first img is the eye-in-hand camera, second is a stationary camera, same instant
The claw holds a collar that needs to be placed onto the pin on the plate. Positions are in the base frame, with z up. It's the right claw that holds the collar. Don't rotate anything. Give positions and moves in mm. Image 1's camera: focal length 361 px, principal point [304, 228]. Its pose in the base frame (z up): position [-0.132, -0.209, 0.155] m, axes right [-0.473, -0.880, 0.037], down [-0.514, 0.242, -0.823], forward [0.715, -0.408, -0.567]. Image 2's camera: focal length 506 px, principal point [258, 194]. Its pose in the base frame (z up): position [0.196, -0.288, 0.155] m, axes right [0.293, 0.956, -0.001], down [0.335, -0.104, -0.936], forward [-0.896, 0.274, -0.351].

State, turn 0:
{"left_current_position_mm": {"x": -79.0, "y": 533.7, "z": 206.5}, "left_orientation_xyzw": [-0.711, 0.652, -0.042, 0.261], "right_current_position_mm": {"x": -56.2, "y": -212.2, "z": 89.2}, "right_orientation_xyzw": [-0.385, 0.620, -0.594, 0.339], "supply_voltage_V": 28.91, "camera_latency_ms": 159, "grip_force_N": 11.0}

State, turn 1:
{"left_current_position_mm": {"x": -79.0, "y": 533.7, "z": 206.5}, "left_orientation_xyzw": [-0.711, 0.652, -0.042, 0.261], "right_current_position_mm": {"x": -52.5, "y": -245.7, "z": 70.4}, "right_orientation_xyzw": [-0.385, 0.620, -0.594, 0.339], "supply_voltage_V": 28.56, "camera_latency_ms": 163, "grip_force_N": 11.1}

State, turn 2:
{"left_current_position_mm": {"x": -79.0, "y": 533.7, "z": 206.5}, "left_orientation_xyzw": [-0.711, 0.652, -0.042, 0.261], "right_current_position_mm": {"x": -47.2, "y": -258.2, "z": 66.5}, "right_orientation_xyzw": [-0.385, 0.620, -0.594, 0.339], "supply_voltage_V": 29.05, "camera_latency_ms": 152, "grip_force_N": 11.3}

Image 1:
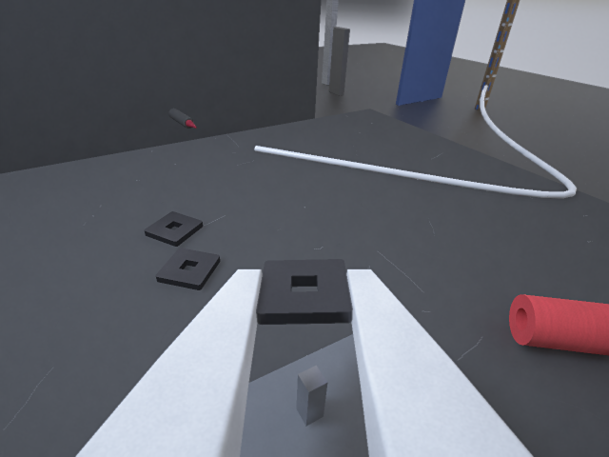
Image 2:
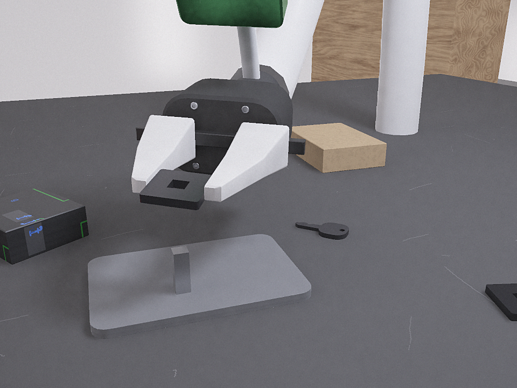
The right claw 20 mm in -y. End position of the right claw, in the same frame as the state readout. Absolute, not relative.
{"x": -47.2, "y": -278.2, "z": 66.5}
